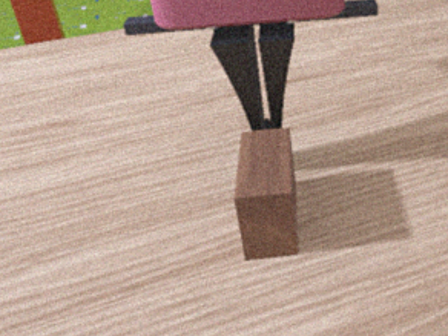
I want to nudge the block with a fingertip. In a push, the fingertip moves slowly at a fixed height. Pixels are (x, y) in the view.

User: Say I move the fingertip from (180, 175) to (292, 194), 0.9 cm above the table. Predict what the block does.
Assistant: It slides, and turns clockwise by about 30° (seen from above).
